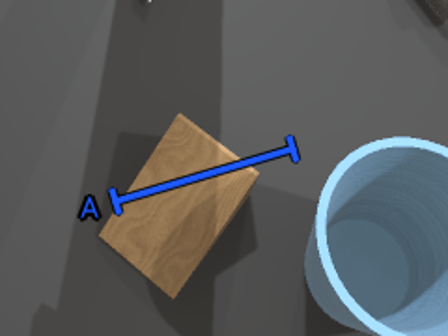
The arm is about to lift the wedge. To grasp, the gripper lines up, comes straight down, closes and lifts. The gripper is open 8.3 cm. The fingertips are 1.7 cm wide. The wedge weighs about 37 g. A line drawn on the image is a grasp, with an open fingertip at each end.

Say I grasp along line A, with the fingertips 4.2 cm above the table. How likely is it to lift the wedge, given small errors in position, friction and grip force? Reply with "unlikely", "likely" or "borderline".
unlikely
